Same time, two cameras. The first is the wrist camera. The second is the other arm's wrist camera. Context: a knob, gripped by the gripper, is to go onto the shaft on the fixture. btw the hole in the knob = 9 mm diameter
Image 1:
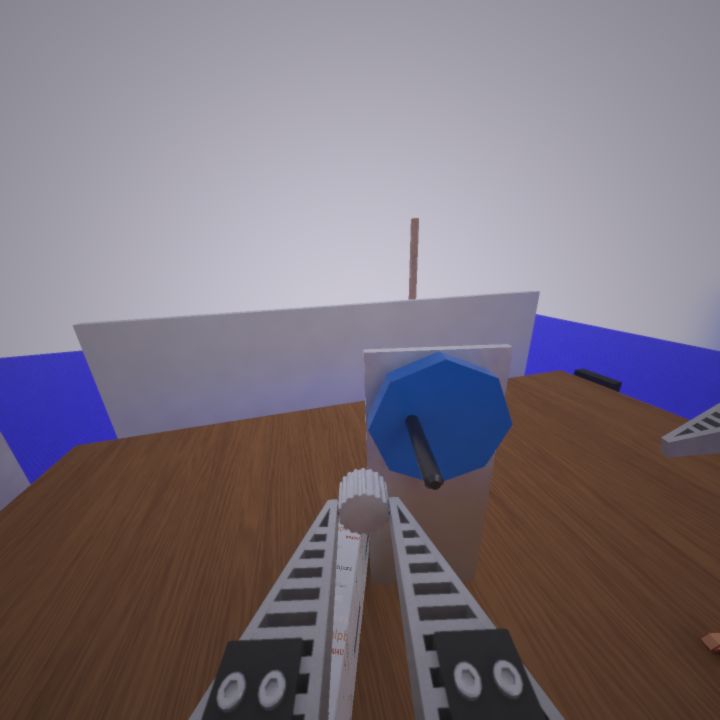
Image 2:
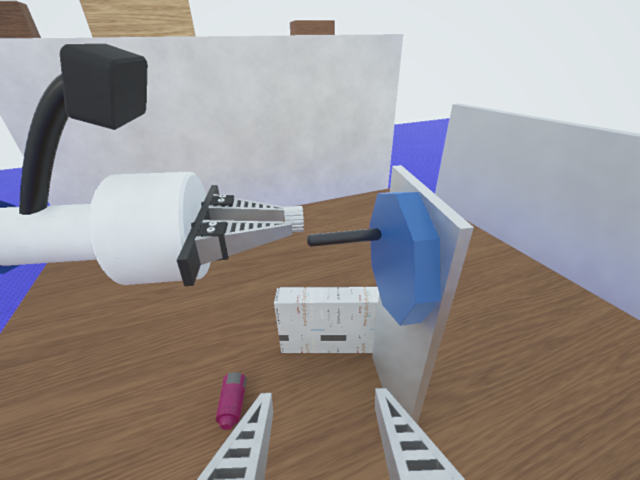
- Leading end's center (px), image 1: (362, 487)
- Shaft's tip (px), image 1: (435, 485)
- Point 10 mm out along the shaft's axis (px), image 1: (442, 504)
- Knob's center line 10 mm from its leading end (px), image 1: (363, 507)
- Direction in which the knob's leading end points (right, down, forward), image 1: [-0.02, -0.31, 0.95]
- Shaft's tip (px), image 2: (307, 240)
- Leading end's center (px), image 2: (302, 218)
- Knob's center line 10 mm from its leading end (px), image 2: (289, 219)
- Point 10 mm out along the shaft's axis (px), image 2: (292, 242)
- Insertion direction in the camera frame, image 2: [0.99, -0.09, 0.10]
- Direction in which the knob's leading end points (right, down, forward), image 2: [0.99, -0.06, 0.12]
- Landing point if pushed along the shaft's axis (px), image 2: (303, 218)
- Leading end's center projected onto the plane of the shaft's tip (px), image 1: (362, 486)

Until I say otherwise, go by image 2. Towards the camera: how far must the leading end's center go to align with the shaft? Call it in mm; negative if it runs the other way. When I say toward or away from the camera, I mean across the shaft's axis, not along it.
26.6

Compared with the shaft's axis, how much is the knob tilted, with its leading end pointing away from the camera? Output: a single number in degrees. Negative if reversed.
1
